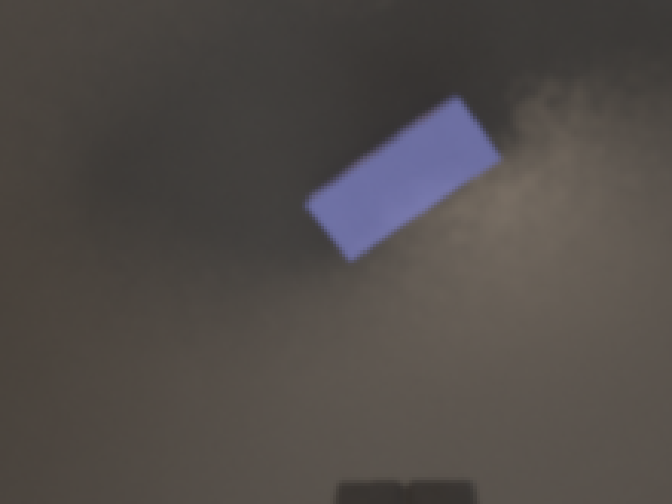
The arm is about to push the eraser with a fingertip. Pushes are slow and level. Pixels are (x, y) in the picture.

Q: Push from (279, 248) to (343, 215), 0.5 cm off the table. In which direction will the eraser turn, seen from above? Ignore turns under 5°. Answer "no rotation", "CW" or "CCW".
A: no rotation
